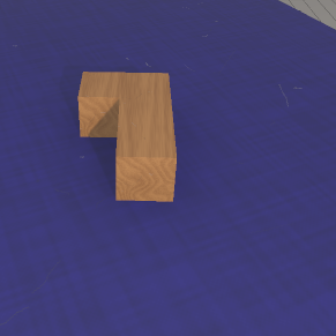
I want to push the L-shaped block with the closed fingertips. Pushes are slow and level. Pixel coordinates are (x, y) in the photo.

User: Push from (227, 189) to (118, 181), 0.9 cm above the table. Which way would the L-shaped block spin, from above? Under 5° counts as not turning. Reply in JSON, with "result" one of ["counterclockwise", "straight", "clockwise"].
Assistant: {"result": "clockwise"}

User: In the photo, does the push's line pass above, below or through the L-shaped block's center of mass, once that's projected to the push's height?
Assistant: Below it

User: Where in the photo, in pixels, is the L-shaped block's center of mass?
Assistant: (134, 124)
